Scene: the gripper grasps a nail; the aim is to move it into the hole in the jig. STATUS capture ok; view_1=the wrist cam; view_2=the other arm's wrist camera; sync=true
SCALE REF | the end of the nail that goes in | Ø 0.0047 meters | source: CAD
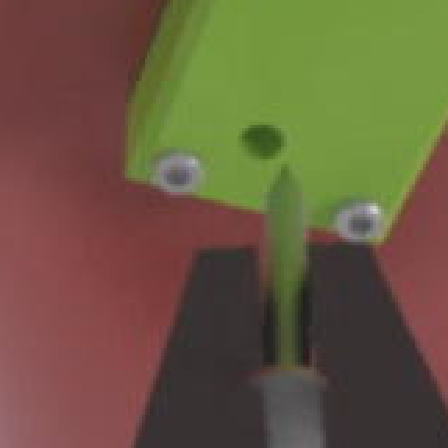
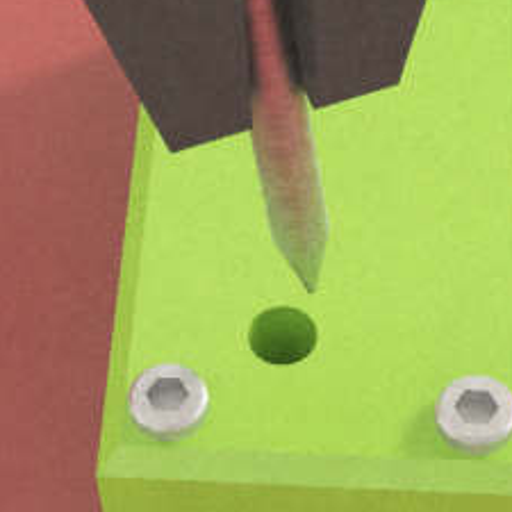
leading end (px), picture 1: [285, 166]
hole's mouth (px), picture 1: [261, 142]
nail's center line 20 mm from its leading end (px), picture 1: [286, 269]
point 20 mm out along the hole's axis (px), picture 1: [268, 262]
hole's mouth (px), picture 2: [282, 335]
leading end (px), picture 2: [311, 290]
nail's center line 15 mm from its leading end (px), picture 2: [286, 158]
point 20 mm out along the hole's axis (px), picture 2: [271, 191]
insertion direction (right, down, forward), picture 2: [0.10, 0.63, 0.77]
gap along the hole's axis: 5 mm
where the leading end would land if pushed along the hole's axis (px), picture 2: [313, 323]
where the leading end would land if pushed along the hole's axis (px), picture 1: [283, 140]
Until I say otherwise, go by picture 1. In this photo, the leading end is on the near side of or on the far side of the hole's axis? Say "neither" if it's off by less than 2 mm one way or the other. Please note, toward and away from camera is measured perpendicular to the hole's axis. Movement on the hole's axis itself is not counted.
neither
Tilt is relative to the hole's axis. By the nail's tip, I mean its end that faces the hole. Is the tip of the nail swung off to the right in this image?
Yes.
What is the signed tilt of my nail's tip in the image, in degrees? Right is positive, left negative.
2°
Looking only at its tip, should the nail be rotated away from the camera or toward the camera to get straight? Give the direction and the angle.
Toward the camera, 10°
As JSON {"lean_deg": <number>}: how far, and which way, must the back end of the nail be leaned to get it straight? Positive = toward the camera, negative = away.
{"lean_deg": -10}
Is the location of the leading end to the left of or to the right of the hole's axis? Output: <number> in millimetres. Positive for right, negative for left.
3
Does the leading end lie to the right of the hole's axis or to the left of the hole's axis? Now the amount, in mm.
right, 3 mm
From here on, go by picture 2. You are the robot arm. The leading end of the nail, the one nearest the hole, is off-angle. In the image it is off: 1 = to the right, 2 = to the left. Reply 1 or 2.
1
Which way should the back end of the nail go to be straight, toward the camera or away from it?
Toward the camera, by 9°.
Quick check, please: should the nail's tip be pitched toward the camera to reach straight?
No
